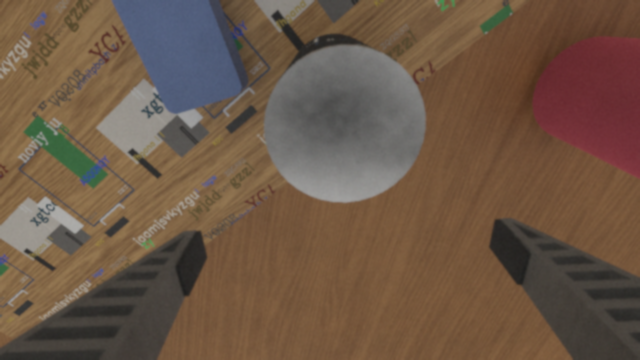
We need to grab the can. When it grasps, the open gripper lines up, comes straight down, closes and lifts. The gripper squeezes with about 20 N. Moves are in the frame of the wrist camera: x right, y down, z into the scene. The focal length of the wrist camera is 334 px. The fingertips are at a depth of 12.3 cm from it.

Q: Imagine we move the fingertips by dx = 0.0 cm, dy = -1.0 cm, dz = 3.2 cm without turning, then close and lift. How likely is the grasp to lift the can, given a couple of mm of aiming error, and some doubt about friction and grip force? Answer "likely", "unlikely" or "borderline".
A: unlikely

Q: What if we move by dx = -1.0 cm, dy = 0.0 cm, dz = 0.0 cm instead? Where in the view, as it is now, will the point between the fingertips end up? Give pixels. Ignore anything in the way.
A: (320, 238)

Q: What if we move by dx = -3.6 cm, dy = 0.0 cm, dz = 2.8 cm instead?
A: (261, 227)
